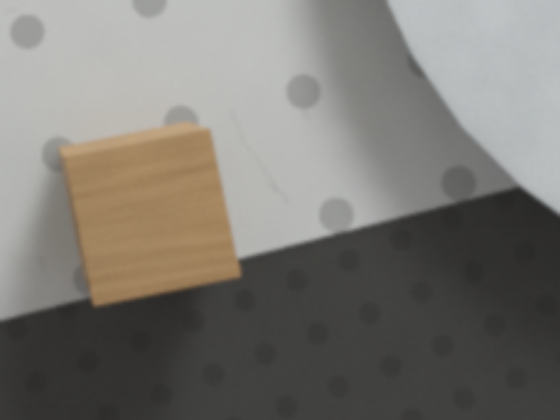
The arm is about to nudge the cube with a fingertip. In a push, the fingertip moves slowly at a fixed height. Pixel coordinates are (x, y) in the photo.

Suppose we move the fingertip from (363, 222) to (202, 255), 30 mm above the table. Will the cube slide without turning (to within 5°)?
No.

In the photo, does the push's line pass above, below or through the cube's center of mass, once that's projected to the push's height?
Below it

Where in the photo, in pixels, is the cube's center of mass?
(143, 207)
